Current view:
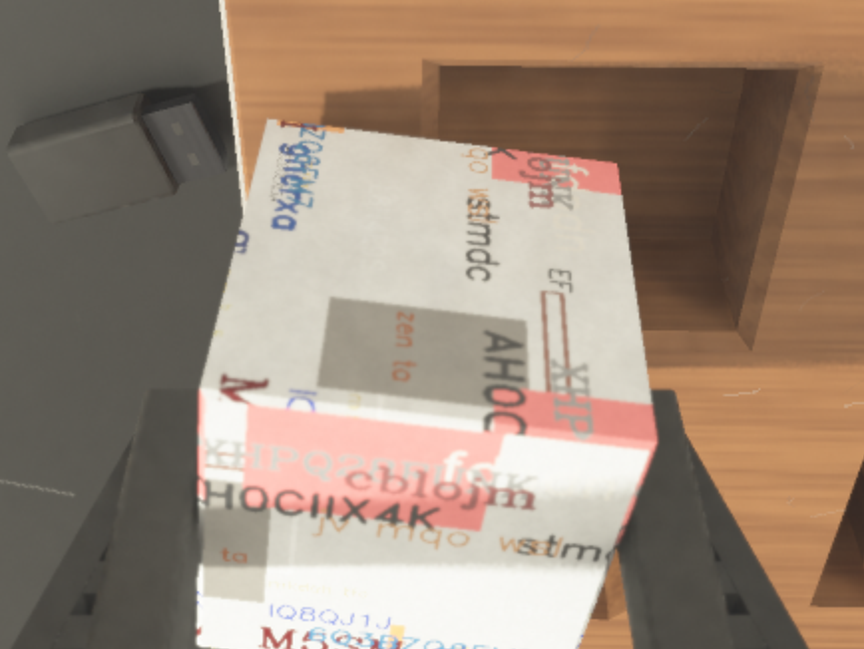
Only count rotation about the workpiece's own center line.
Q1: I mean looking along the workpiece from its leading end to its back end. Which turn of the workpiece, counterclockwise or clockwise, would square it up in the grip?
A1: Clockwise
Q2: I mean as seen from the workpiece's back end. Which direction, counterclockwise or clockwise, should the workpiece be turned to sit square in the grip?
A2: Counterclockwise
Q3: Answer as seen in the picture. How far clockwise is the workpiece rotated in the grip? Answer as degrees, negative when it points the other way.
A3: 7
